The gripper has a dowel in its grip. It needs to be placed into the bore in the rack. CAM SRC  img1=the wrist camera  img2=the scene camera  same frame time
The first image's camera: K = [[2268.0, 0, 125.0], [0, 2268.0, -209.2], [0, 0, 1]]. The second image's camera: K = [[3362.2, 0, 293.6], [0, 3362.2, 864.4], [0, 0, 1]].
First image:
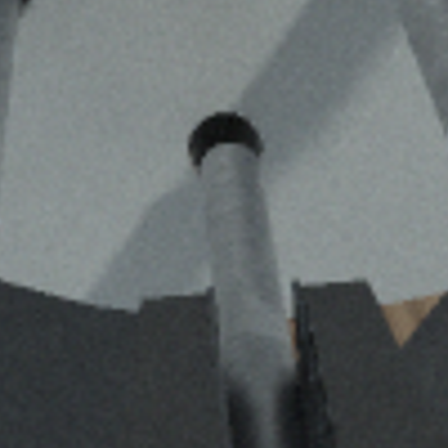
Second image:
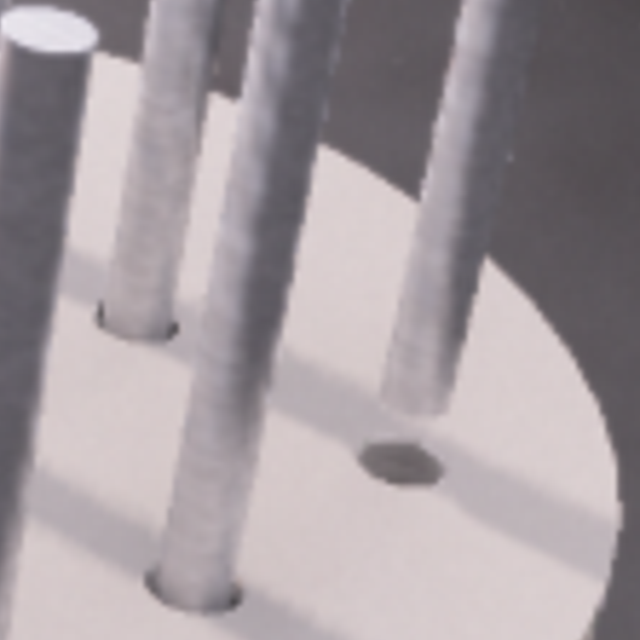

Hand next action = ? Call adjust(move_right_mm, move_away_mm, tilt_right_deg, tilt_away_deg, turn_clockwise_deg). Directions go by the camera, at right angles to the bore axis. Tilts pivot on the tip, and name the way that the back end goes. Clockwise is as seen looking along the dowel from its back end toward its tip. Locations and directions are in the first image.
adjust(-0.2, 0.1, 0, 0, 0)
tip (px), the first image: (230,172)
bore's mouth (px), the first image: (225,149)
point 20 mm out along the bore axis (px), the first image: (237,236)
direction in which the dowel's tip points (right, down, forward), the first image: [-0.01, -0.23, 0.97]
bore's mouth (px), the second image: (402,461)
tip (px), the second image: (414,398)
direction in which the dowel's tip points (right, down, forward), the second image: [-0.17, 0.77, 0.61]
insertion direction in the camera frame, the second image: [-0.17, 0.77, 0.61]
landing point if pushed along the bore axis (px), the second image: (400,460)
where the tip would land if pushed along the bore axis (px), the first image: (227,148)
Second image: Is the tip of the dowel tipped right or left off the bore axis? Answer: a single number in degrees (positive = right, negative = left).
0
